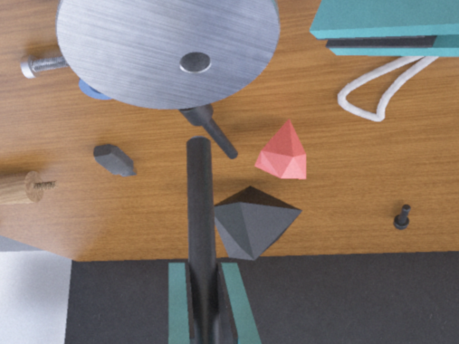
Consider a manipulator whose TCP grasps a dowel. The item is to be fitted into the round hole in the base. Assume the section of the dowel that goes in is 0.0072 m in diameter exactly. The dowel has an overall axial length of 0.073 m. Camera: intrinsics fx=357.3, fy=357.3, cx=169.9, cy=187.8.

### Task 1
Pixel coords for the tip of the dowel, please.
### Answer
(198, 139)
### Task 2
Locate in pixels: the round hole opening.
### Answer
(195, 63)
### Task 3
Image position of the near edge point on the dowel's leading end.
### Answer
(198, 135)
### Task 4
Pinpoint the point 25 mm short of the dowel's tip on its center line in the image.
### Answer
(201, 223)
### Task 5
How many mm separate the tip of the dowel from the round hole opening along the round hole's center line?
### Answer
22.7 mm
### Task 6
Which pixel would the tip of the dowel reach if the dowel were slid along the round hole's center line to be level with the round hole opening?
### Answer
(196, 74)
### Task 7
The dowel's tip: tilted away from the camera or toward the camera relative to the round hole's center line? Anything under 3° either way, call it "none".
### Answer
none
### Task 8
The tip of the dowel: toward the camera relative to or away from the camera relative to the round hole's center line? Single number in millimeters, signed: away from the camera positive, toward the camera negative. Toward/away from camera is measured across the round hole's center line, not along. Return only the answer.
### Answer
5.5
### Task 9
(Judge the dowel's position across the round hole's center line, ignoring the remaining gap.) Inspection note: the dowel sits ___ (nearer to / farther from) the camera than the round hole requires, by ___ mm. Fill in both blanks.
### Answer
Farther from, 5.5 mm
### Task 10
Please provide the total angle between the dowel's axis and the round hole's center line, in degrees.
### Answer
0
